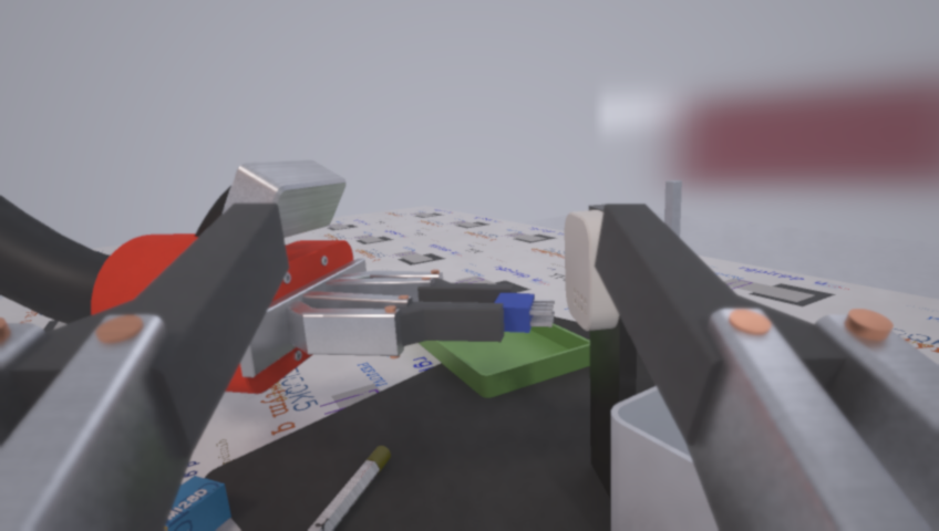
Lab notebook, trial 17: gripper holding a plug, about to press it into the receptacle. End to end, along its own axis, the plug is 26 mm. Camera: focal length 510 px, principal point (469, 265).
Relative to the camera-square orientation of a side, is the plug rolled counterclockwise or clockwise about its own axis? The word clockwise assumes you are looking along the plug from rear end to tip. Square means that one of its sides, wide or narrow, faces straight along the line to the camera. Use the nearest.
clockwise
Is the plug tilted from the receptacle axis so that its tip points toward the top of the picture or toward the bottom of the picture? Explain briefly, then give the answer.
Tip at (553, 312)
20 mm back along its center line: (508, 311)
If it were straight, that would be at (508, 317)
The difference has a component of 5.3 px toward the top of the picture
At about 2.26 px/mm, that's 5.3 / 2.26 = 2.3 mm
Its rear end leans asin(2.3 / 20) = 7° that way, so its tip points toward the bottom of the picture
Final answer: down
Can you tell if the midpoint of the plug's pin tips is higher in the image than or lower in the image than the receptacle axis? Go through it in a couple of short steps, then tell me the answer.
Tip at (553, 312), receptacle at (579, 301)
Gap along the axis ≈ 12.8 mm
Pushed straight in, it lands at (581, 310)
Its miss has a component of 9.3 px toward the bottom of the picture
Scale that way ≈ 2.25 px/mm
Offset = 9.3 / 2.25 = 4.1 mm
Final answer: lower
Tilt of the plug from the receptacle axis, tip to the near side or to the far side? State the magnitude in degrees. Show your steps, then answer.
If it were straight, the plug would be seen about 77° from end-on
It's seen about 95° from end-on
Its rear end leans 95 - 77 = 18° to the far side, so its tip points to the near side
Final answer: near side, 18°
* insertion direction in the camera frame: [0.99, -0.09, 0.08]
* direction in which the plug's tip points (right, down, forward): [0.97, 0.00, -0.24]
